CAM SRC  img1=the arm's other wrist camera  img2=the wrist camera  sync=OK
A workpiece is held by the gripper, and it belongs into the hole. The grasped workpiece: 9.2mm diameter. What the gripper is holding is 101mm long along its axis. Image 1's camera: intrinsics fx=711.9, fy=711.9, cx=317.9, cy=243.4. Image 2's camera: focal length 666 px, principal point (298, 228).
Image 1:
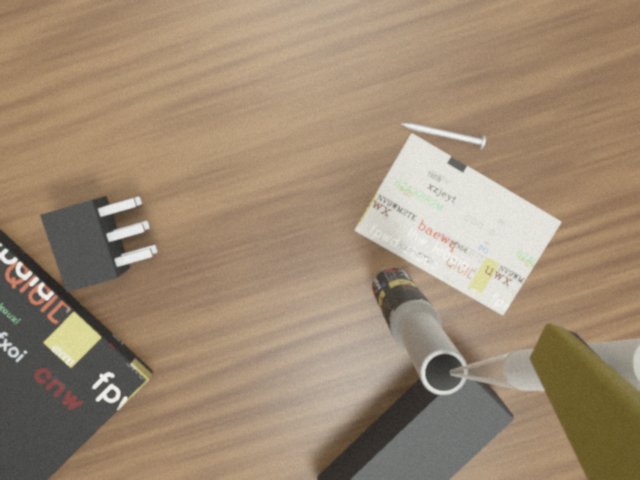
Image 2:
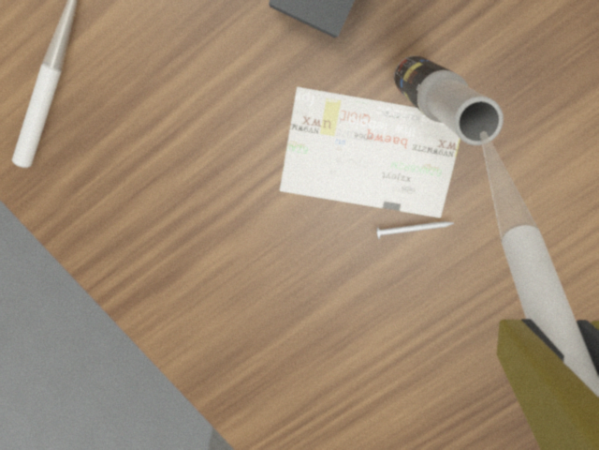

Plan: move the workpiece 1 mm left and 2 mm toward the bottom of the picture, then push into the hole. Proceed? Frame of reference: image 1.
No. Swing the workpiece's tail end 8 degrees left and 19 degrees toward the bottom of the picture, pivoting on its leading end. Then make that move, and push it straight in.

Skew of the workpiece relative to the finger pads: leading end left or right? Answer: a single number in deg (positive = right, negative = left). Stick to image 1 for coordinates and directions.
0
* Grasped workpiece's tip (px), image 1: (452, 372)
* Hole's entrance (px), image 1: (444, 372)
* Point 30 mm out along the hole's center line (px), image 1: (466, 408)
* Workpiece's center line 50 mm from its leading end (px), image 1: (525, 370)
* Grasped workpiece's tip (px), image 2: (483, 134)
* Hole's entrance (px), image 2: (479, 121)
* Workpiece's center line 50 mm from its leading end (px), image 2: (522, 243)
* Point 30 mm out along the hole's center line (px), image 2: (506, 140)
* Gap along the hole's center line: 7 mm
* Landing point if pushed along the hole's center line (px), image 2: (477, 129)
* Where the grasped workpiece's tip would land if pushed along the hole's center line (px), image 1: (447, 365)
